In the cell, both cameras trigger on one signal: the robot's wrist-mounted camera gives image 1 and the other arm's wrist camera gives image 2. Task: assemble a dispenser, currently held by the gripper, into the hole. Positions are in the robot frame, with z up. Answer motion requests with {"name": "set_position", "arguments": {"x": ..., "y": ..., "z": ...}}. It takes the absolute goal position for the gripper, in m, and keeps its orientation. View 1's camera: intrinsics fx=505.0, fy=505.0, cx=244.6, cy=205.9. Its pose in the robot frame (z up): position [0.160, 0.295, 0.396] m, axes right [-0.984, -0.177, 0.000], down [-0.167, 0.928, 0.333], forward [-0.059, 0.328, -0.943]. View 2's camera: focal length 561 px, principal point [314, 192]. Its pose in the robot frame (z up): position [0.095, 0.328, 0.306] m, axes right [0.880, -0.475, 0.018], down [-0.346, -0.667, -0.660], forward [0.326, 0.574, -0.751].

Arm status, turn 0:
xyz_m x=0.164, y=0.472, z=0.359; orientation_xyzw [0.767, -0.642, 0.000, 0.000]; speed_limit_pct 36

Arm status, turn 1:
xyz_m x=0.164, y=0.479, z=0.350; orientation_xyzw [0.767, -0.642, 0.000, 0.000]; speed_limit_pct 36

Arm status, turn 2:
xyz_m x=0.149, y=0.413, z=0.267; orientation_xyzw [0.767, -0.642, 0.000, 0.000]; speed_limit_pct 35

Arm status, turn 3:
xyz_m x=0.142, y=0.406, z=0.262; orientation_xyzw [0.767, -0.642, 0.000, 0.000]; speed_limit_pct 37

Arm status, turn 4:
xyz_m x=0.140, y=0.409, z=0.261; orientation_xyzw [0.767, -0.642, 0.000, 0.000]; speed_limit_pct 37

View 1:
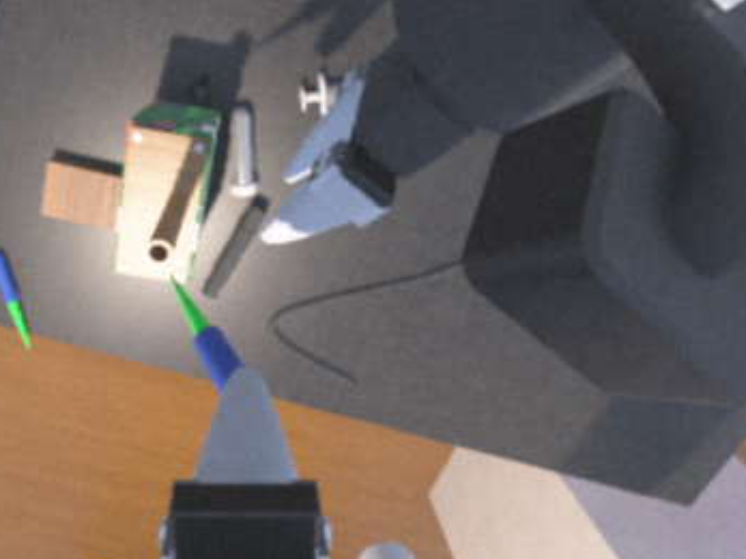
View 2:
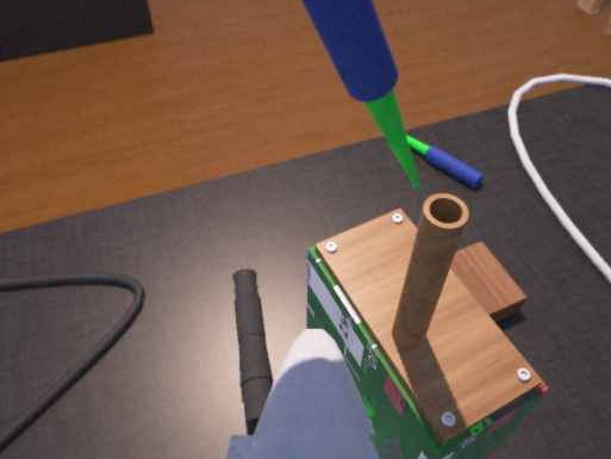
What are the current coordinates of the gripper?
x=0.140, y=0.409, z=0.261
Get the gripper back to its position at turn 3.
{"name": "set_position", "arguments": {"x": 0.142, "y": 0.406, "z": 0.262}}
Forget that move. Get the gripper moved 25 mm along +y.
{"name": "set_position", "arguments": {"x": 0.140, "y": 0.434, "z": 0.261}}
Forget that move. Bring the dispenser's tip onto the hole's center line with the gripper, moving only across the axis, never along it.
{"name": "set_position", "arguments": {"x": 0.148, "y": 0.403, "z": 0.261}}
